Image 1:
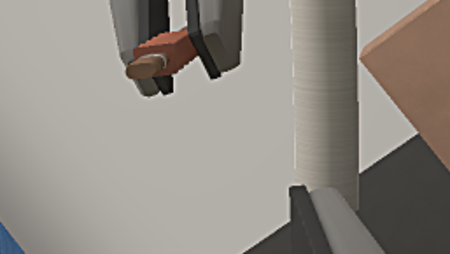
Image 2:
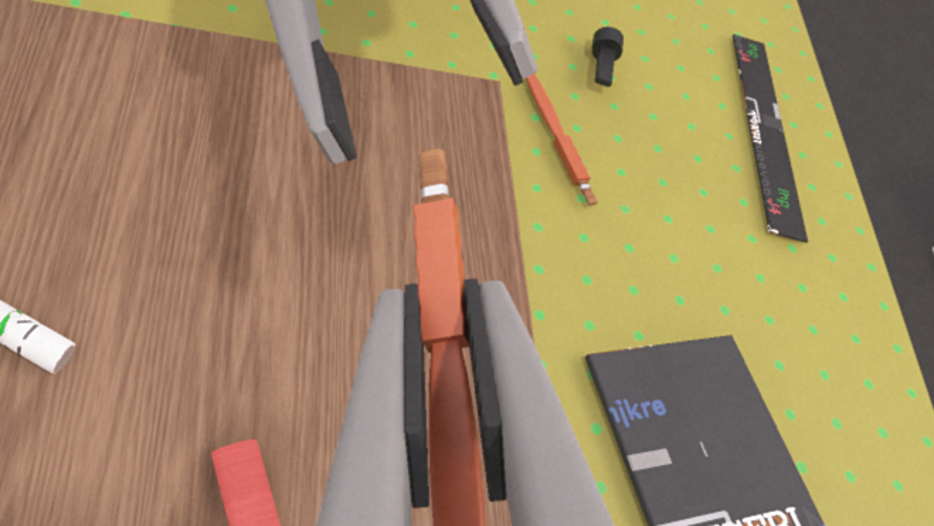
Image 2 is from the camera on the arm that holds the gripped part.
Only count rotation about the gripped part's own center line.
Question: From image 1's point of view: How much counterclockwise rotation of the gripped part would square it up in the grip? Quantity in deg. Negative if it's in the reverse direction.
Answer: 11
